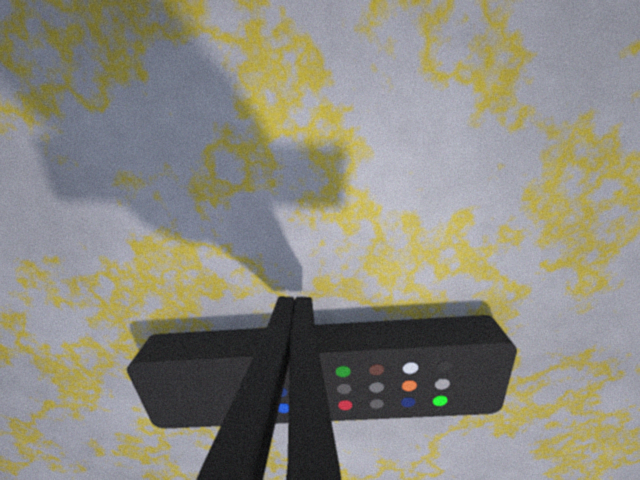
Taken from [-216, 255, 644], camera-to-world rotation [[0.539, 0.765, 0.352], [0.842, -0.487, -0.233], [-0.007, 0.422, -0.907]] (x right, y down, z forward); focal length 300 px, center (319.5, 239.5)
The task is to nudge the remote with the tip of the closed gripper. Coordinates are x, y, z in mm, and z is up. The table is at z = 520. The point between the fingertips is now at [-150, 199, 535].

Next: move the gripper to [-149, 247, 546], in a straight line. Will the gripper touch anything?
No

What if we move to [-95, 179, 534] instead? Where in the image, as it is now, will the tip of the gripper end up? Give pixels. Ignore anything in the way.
[322, 395]

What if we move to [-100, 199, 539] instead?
[352, 384]
